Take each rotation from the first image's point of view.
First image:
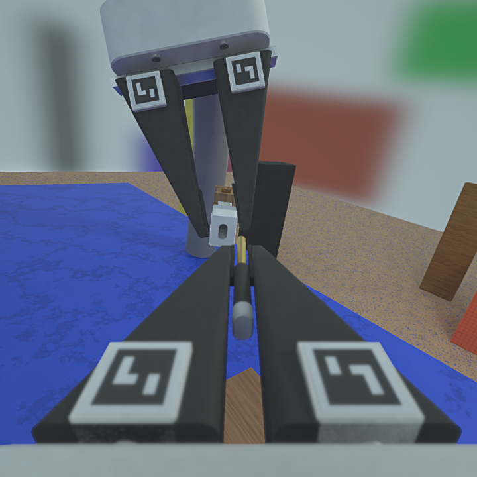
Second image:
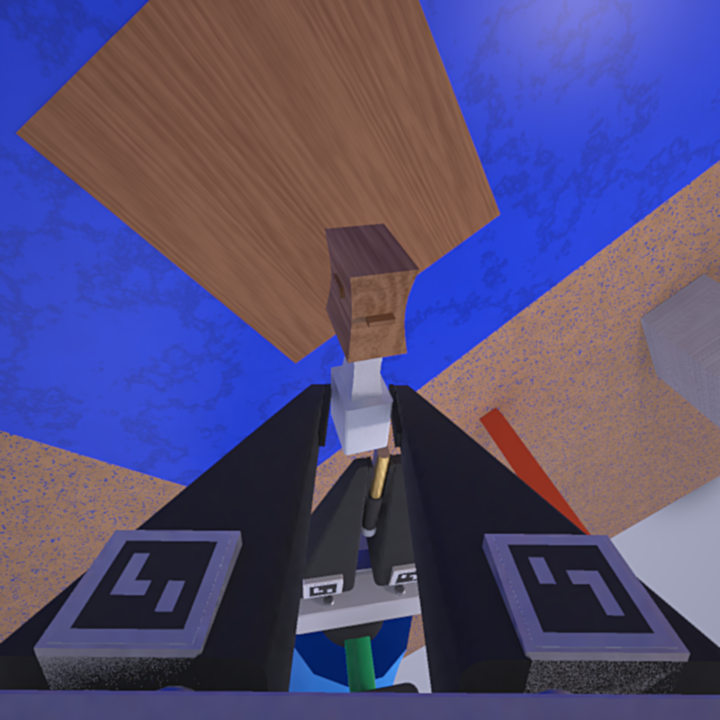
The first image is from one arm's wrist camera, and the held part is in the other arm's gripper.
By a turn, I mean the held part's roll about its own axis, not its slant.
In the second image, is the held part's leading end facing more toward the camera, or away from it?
Away

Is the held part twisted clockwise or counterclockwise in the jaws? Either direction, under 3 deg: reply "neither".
Clockwise
